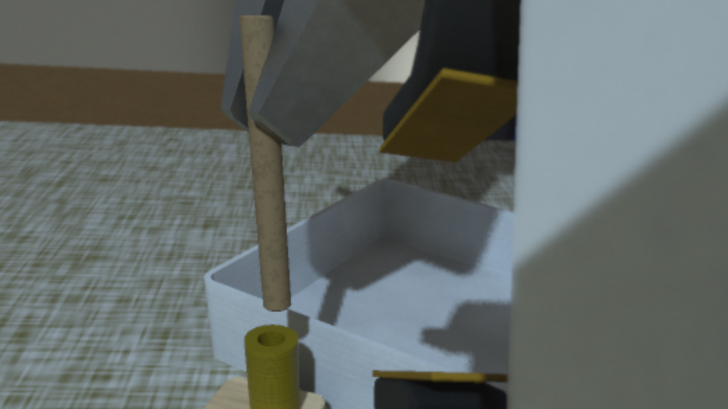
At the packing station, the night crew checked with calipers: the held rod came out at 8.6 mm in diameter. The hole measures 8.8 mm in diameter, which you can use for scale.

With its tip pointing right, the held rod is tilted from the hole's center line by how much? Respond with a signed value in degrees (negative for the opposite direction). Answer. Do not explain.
1

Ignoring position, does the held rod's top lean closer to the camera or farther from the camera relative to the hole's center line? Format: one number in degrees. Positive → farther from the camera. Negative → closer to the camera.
8

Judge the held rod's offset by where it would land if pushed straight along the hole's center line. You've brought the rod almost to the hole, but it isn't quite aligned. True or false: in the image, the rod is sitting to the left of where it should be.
False

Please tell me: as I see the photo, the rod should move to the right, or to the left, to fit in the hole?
To the left
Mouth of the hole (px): [271, 338]
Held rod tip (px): [277, 306]
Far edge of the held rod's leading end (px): [277, 302]
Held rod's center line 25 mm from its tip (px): [271, 227]
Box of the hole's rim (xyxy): [257, 331, 285, 346]
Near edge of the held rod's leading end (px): [277, 311]
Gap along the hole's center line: 11.2 mm
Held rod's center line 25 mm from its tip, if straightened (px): [273, 231]
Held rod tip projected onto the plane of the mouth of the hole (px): [278, 337]
